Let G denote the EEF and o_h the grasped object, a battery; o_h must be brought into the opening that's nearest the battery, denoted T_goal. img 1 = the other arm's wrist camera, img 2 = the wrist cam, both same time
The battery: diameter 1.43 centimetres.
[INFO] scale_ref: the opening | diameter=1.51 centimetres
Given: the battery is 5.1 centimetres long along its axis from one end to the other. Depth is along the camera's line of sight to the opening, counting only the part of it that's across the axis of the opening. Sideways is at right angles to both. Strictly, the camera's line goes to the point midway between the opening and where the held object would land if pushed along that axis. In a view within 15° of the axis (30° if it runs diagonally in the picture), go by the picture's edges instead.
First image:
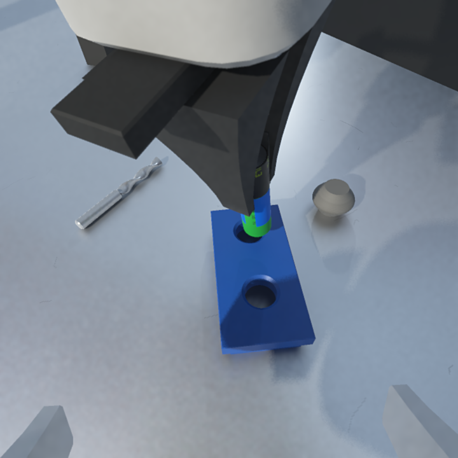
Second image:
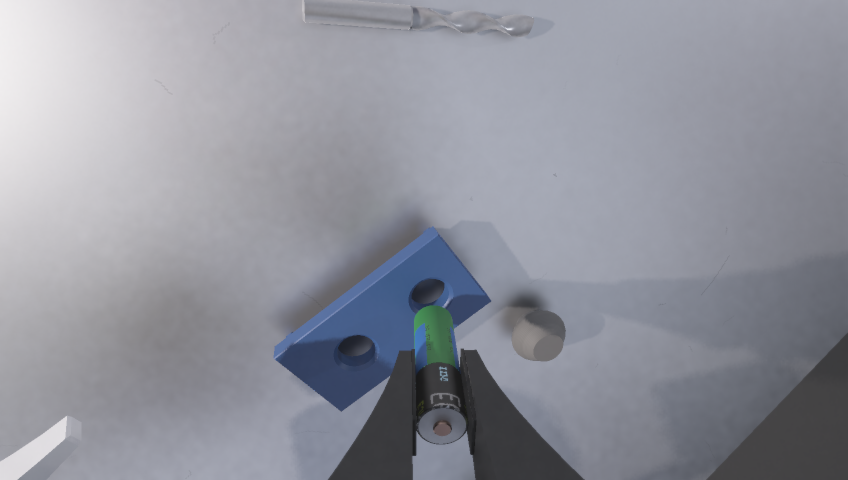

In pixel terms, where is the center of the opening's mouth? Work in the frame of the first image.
[249, 230]
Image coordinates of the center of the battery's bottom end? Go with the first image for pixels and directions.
[257, 224]
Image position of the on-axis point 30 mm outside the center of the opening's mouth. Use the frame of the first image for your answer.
[250, 189]
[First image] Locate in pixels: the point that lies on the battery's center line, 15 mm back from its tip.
[255, 208]
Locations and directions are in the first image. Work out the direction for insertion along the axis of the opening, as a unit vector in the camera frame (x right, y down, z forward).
[0.04, 0.63, 0.77]
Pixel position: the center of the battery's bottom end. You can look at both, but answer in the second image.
[433, 321]
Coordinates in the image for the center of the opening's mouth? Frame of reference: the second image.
[431, 297]
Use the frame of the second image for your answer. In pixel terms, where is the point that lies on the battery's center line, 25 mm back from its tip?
[436, 365]
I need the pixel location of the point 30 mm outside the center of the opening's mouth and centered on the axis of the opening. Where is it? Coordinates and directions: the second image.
[452, 345]
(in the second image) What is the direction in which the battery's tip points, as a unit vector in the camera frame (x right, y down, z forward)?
[-0.03, -0.40, 0.92]
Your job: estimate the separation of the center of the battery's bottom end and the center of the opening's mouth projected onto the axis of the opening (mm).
8.5
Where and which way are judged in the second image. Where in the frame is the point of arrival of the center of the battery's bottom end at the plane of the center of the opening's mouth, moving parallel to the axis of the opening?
[427, 308]
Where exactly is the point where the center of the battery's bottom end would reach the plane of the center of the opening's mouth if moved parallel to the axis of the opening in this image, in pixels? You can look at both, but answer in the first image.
[256, 235]
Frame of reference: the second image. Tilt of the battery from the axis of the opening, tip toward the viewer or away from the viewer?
away
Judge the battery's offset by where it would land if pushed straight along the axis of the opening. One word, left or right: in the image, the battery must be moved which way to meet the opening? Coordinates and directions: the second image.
right
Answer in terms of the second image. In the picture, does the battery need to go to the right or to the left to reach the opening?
It needs to go to the right.
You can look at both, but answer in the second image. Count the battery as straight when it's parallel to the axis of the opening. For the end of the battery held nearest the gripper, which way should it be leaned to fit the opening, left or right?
right
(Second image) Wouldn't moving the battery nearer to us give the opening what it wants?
Yes
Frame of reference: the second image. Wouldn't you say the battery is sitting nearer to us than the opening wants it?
No
